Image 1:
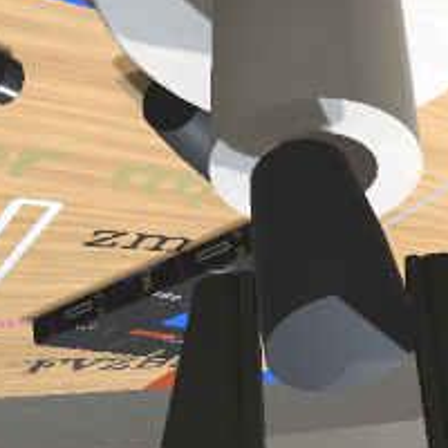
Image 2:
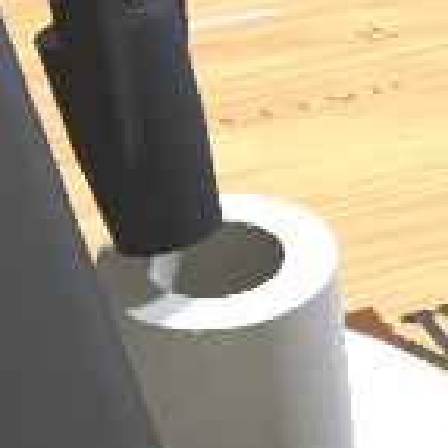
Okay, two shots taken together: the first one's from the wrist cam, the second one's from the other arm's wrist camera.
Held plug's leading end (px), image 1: [301, 181]
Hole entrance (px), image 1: [317, 172]
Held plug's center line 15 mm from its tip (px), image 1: [321, 260]
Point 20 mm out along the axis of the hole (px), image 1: [324, 295]
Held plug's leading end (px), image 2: [169, 232]
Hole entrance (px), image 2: [214, 258]
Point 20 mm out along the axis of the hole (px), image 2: [197, 120]
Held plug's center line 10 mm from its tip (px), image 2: [146, 159]
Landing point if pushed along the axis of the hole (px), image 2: [173, 265]
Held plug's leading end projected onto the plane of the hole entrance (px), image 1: [300, 151]

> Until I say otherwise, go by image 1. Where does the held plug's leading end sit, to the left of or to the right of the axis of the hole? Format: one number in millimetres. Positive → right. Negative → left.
-2.2

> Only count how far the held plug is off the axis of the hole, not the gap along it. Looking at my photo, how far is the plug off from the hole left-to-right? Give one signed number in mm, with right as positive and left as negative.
-2.2 mm

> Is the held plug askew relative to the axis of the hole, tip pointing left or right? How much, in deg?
8° left

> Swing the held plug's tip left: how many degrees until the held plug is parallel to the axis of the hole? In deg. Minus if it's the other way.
-8

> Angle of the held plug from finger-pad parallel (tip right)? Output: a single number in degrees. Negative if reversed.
-7

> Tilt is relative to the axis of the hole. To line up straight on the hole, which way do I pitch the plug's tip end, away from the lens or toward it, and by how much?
Toward the lens, 12°

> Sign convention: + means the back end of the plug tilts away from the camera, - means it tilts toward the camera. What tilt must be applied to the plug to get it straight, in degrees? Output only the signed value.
+12

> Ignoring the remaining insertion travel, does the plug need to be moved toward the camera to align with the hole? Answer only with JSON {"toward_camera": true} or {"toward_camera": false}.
{"toward_camera": false}

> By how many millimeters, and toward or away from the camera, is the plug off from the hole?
4.7 mm toward the camera.
